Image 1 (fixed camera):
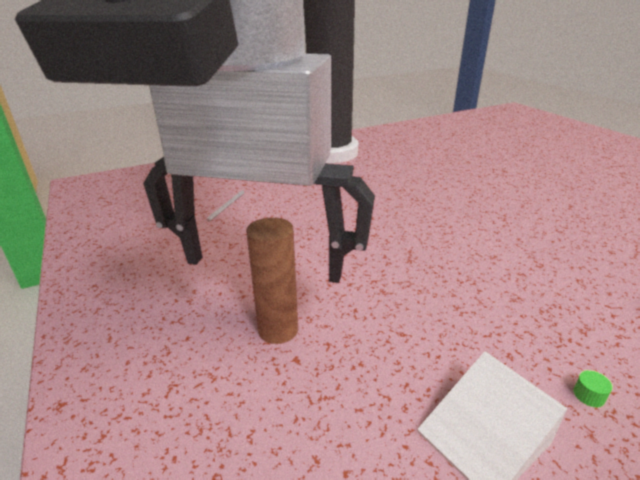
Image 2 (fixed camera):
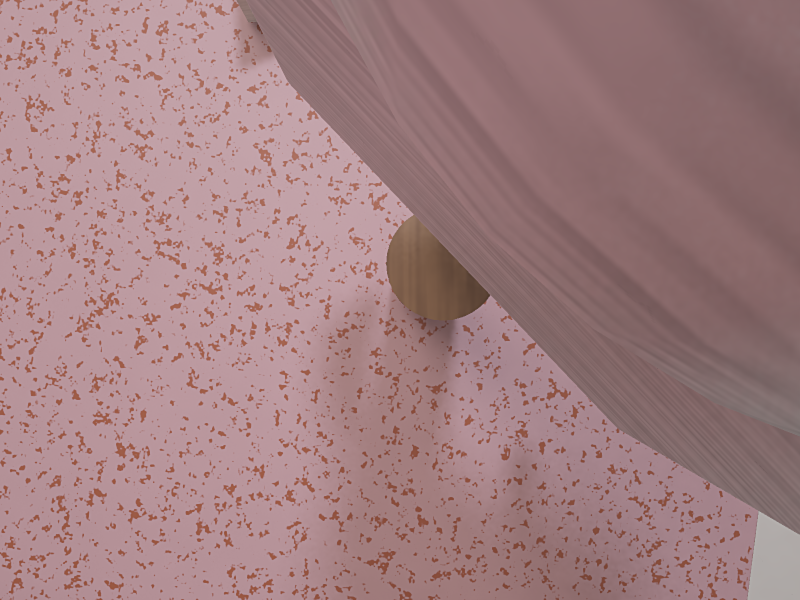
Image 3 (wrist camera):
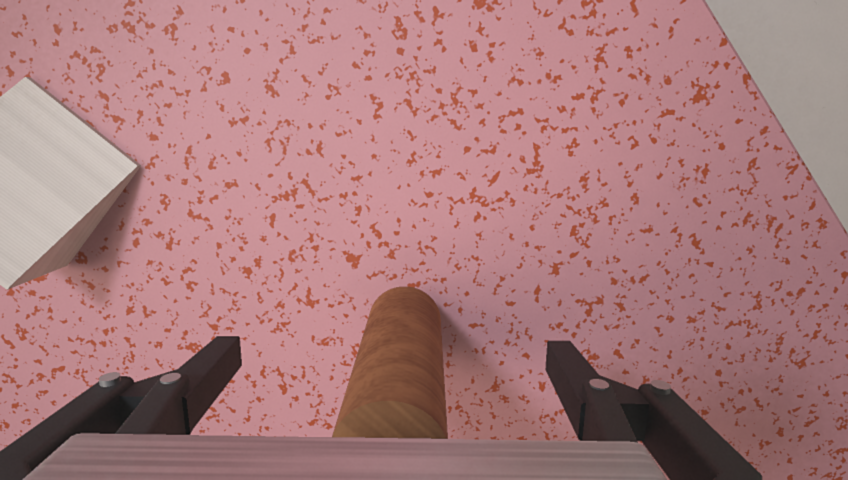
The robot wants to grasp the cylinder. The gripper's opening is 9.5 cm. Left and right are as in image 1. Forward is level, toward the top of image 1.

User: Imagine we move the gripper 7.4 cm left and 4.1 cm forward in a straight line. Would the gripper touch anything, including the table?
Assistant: Yes.
